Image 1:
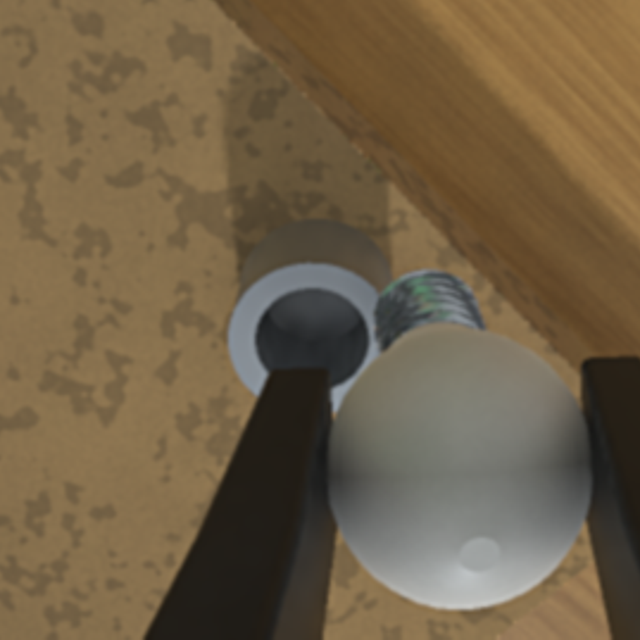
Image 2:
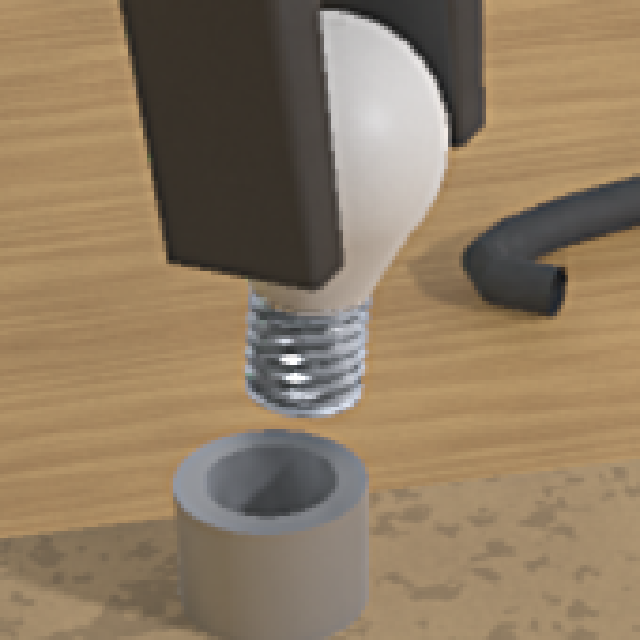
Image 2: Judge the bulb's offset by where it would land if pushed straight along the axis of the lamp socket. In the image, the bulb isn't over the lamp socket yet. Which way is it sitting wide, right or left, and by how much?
Right, 3.4 mm
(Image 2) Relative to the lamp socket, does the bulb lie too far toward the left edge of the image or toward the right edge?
It lies too far toward the right edge.
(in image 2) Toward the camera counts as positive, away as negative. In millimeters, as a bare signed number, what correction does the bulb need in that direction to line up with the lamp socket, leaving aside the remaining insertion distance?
12.7
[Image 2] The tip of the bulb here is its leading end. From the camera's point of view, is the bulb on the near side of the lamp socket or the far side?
The far side.
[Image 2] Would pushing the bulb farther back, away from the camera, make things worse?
Yes
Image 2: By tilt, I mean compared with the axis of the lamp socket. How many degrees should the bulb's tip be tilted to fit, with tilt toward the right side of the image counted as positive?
5°
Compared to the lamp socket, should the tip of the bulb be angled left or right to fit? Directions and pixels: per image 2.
Right.
